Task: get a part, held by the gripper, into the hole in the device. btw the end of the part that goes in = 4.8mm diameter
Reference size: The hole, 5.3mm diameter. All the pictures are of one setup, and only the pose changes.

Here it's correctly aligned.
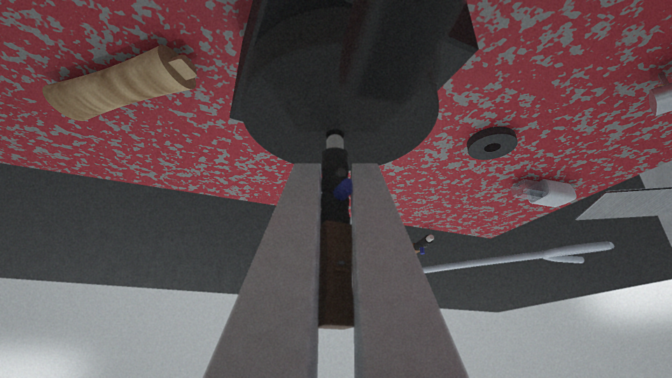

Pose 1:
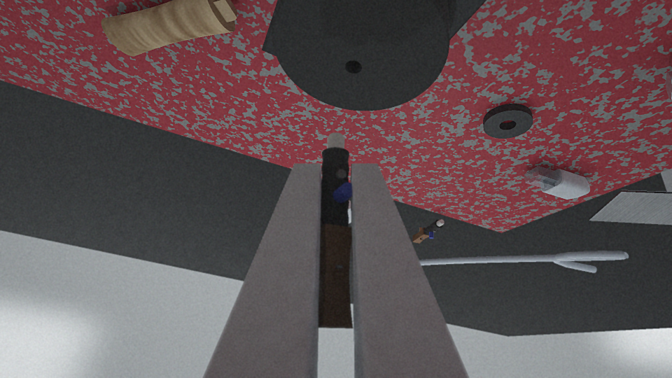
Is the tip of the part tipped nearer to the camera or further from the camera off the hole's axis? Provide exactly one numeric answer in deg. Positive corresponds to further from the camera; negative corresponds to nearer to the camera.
-5.7
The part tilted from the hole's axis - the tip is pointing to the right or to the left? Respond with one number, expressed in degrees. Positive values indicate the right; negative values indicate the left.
-6.9
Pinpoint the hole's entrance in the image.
(353, 67)

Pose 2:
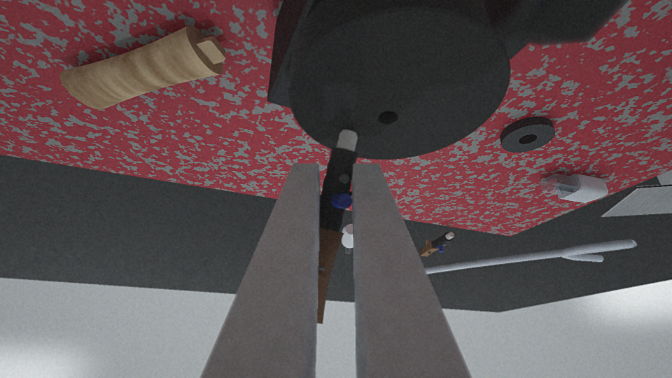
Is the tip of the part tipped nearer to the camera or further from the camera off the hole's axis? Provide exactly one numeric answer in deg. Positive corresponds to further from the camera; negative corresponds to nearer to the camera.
-19.6
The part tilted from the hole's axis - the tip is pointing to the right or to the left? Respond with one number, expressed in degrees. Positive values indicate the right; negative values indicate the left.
+15.5
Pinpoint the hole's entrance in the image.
(387, 117)

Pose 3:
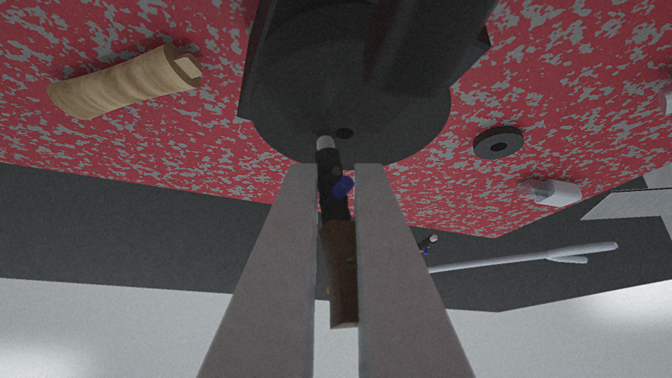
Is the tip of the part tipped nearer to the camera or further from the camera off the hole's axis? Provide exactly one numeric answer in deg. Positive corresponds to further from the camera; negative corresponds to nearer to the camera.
+1.7
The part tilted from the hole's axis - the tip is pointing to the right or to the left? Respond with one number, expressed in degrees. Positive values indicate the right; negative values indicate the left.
-7.5
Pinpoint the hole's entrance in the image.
(344, 133)

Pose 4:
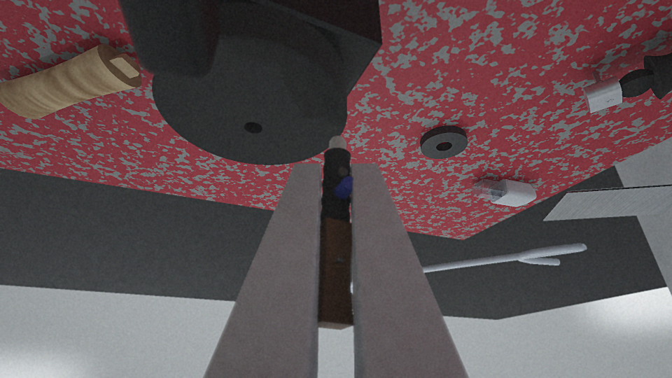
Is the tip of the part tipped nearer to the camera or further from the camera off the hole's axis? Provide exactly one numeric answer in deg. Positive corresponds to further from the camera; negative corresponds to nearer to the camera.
+2.1
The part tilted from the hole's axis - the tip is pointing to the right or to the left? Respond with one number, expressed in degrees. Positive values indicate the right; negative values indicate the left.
+2.0
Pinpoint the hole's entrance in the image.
(253, 127)
